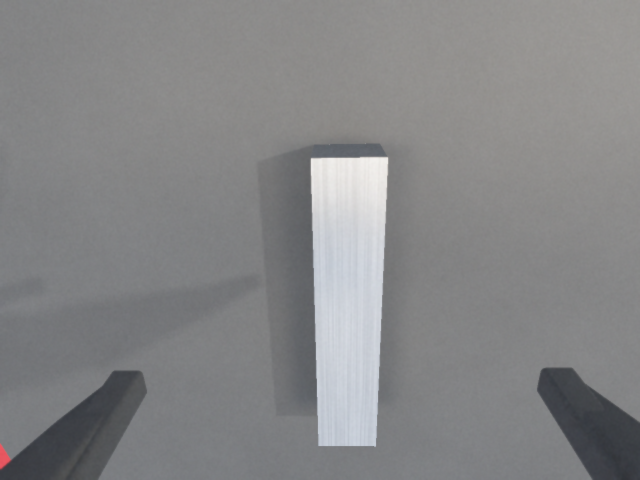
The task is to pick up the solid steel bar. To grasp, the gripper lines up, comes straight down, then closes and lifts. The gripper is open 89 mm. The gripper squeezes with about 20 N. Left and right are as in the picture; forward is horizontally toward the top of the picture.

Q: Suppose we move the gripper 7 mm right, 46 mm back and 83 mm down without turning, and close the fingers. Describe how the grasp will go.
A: It's held firmly, and lifts cleanly.

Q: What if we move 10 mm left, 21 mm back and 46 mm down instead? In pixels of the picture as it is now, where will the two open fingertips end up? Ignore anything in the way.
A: [181, 336] and [437, 334]

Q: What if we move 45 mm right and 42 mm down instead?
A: [338, 294] and [624, 290]

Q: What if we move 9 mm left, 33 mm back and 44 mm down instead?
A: [184, 371] and [436, 369]

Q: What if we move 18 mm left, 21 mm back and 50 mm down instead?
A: [161, 332] and [410, 329]

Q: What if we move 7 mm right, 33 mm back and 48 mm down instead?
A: [231, 364] and [479, 363]

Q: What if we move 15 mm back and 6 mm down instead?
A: [164, 410] and [515, 409]
